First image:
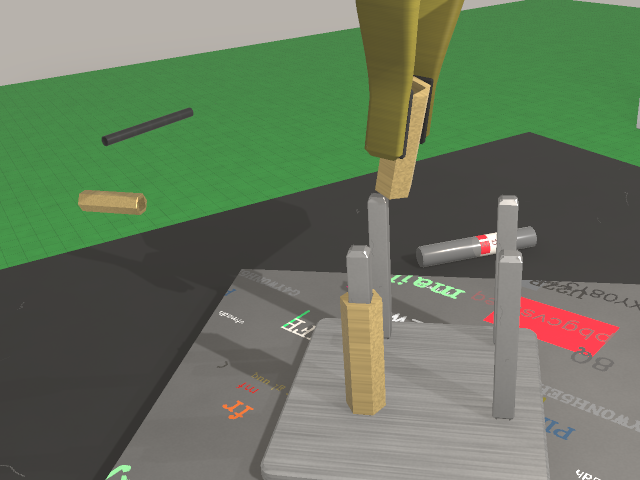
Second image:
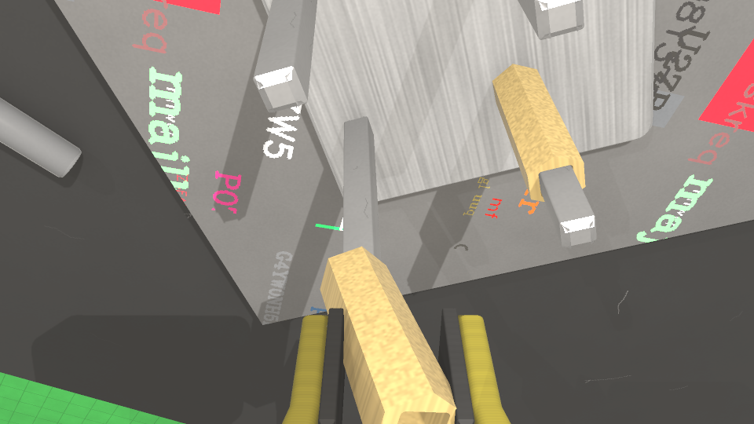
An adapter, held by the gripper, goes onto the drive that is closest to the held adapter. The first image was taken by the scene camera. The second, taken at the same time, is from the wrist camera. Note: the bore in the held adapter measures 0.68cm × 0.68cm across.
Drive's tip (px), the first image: [377, 195]
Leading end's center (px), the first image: [393, 188]
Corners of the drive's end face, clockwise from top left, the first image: [371, 192], [386, 192], [384, 198], [369, 198]
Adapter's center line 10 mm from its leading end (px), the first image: [397, 164]
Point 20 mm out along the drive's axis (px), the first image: [375, 137]
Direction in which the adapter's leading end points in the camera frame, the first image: [-0.07, 0.73, 0.68]
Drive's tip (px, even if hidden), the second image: [363, 284]
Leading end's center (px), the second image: [352, 276]
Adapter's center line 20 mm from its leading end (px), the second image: [380, 342]
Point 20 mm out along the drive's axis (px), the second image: [365, 374]
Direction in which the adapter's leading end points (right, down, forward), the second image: [-0.25, -0.41, 0.88]
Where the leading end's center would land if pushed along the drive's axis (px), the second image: [352, 267]
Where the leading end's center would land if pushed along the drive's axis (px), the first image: [393, 194]

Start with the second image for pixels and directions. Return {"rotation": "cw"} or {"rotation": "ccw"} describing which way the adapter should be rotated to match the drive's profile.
{"rotation": "ccw"}

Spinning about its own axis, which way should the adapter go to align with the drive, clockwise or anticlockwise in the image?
It should go anticlockwise.

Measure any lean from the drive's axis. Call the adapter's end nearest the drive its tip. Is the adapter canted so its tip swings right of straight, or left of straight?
Left

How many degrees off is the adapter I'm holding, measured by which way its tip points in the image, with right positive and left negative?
-12.2°

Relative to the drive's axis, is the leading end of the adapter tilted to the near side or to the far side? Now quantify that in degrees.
15.4 deg to the far side

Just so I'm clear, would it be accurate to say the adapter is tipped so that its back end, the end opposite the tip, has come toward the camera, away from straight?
Yes

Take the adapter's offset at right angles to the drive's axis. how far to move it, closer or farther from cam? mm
farther, 5 mm

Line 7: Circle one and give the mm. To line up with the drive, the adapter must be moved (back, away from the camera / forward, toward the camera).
Back, away from the camera, 5 mm

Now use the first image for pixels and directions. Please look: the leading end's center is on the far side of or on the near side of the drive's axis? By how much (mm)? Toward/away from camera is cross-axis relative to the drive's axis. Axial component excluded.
0 mm
